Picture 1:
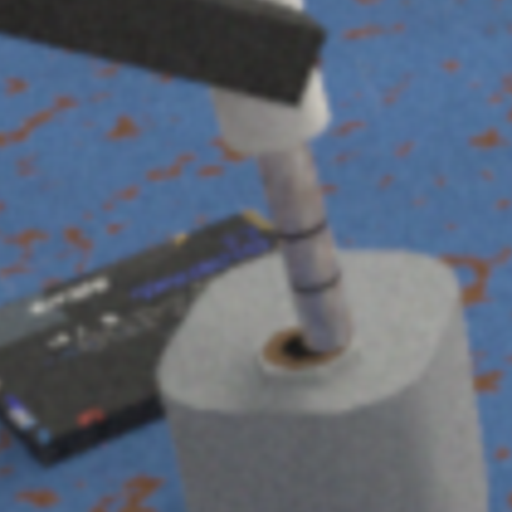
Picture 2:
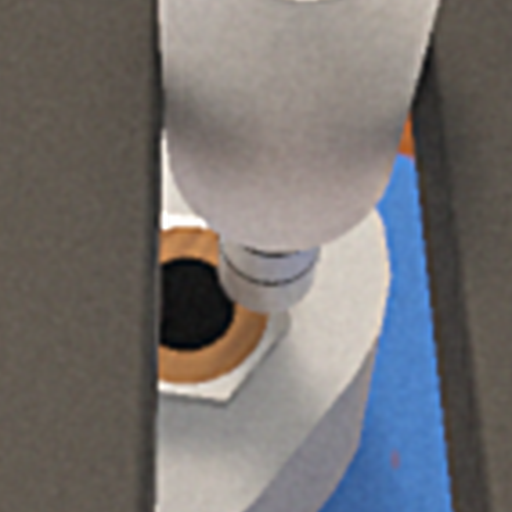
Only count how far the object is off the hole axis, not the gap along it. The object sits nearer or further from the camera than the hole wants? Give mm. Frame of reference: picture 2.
Further, 2 mm.
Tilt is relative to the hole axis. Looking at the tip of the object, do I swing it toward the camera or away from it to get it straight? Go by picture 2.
Toward
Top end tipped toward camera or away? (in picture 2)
toward
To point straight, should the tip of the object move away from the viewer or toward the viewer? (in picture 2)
toward
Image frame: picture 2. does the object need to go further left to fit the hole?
yes
